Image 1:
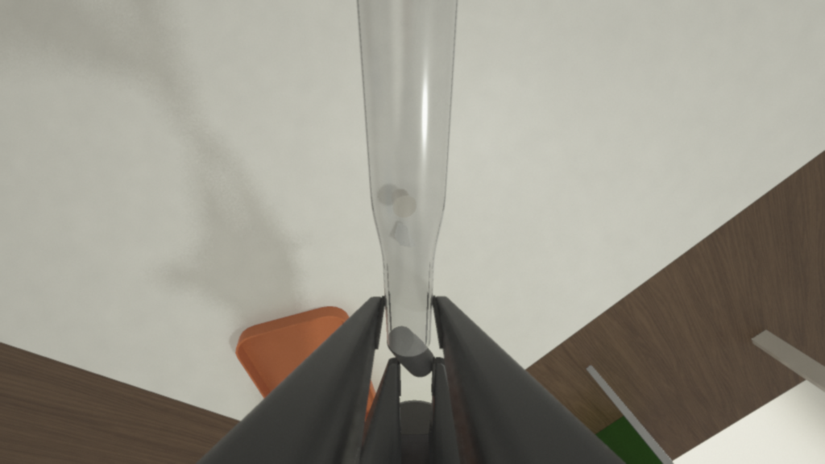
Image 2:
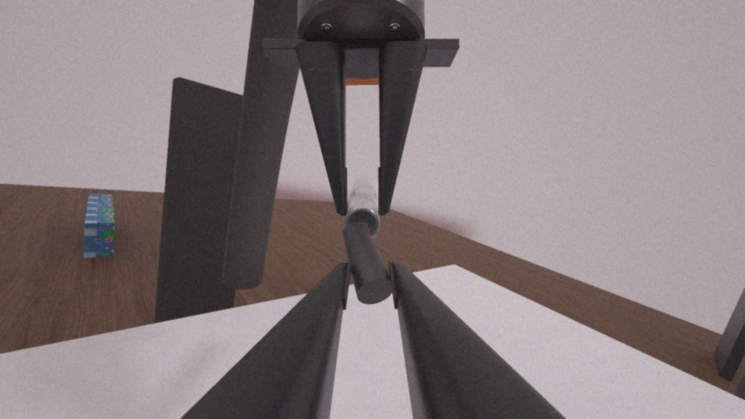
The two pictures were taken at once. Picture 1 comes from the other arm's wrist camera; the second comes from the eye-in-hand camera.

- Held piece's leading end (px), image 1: (400, 339)
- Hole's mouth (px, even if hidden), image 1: (408, 338)
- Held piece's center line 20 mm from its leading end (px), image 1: (412, 353)
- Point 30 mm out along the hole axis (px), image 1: (409, 386)
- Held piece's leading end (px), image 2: (354, 231)
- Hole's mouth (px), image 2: (362, 225)
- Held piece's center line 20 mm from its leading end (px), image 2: (365, 261)
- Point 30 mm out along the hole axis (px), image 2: (360, 246)
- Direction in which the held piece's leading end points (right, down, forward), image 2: [-0.27, -0.56, 0.78]
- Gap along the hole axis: 3 mm
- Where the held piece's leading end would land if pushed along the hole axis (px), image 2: (354, 229)
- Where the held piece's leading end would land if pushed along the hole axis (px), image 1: (400, 334)
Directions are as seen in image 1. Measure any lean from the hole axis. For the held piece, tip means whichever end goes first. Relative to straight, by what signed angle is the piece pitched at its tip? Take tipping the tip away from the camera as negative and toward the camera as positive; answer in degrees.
+23°
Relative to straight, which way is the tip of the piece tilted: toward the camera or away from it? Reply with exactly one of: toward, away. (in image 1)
toward
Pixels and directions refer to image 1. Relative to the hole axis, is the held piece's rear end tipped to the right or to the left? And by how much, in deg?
15° right
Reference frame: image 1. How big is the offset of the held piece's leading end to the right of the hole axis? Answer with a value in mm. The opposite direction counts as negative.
-3
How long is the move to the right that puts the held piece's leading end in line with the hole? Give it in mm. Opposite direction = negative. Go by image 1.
3
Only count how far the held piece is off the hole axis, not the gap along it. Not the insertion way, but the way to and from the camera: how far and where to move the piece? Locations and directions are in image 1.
2 mm closer to the camera
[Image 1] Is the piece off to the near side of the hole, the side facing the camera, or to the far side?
far
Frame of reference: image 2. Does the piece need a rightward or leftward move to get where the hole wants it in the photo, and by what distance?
Rightward, 3 mm
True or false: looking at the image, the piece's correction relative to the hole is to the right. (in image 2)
True
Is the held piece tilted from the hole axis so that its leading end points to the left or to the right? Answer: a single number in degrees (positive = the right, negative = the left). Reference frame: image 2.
-18
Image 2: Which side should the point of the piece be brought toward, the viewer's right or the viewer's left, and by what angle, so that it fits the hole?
The viewer's right, 18°
